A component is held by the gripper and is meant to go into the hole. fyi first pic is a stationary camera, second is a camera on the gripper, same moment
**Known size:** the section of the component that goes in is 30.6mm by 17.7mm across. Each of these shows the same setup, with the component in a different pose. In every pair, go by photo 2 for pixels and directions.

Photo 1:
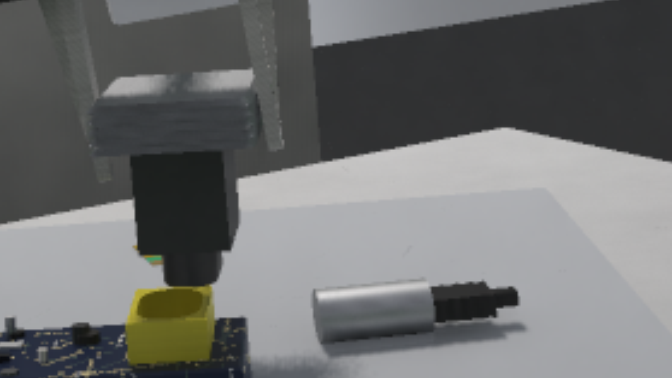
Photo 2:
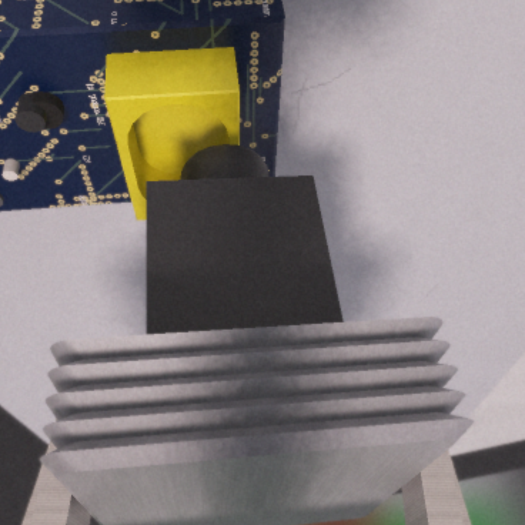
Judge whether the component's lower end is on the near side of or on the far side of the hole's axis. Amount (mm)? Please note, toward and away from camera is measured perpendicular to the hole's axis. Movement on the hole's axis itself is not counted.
0.2 mm to the far side
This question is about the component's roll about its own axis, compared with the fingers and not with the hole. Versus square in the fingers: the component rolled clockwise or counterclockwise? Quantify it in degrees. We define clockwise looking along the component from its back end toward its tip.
3 degrees clockwise
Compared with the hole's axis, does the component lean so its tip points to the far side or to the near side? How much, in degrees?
0 degrees
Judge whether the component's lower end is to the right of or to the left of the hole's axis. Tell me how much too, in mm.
8.4 mm right

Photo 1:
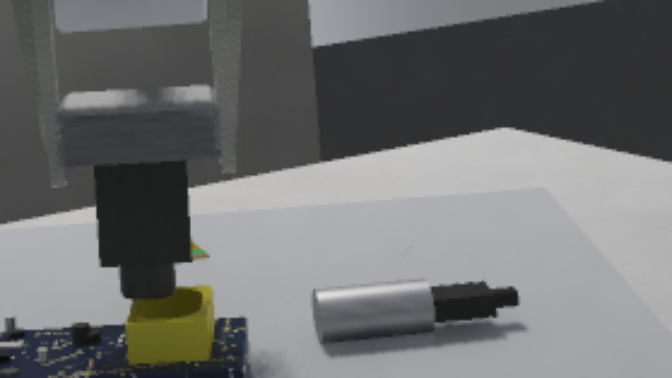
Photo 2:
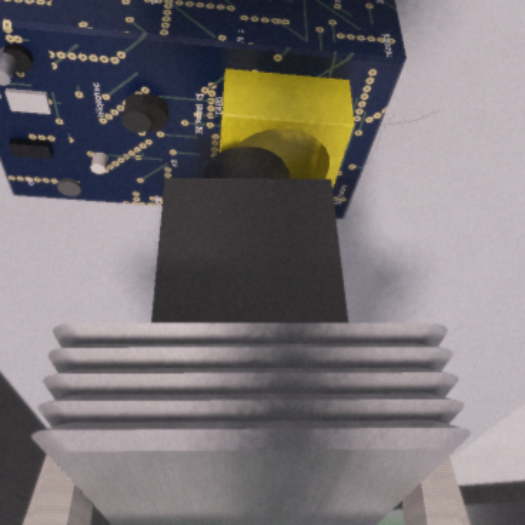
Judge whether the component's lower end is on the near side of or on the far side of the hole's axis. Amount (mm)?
2.2 mm to the near side
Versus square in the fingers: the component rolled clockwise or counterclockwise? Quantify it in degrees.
1 degree clockwise
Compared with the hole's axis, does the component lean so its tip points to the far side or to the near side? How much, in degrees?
2 degrees to the far side
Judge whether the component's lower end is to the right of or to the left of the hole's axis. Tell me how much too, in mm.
6.4 mm left

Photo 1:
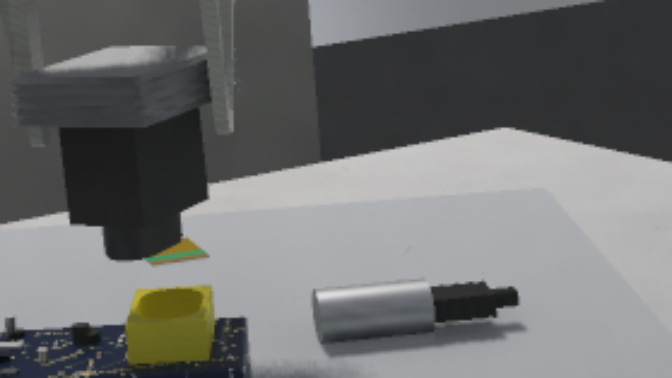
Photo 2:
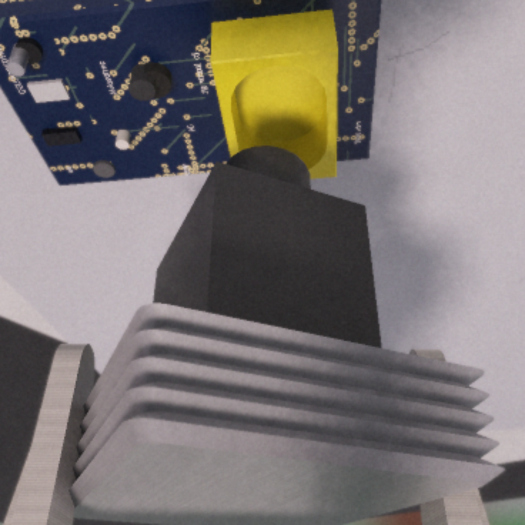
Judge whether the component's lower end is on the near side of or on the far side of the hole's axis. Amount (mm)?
0.5 mm to the far side
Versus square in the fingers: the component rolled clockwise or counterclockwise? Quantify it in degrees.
23 degrees clockwise
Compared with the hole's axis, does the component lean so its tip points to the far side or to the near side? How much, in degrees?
0 degrees
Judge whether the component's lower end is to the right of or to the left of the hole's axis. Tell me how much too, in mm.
6.6 mm left

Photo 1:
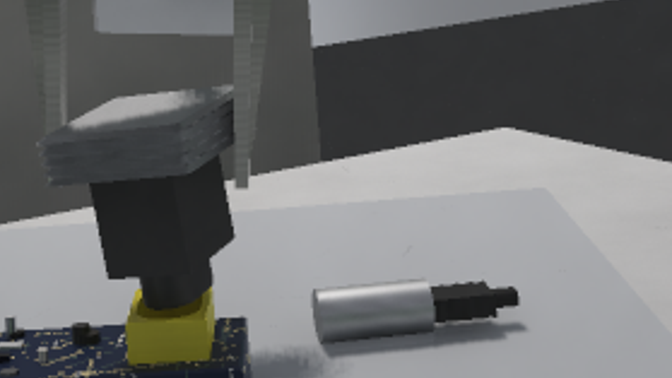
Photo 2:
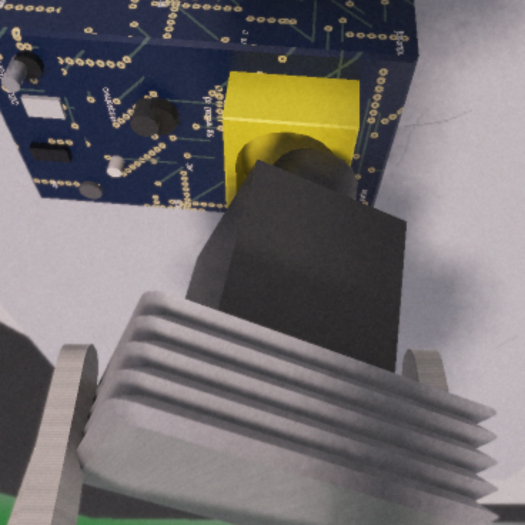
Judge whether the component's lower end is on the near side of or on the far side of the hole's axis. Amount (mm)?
1.4 mm to the near side
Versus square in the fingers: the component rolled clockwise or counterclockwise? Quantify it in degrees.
20 degrees clockwise
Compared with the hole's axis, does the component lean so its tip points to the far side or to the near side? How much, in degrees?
0 degrees
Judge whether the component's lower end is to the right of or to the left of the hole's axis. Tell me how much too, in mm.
3.3 mm right
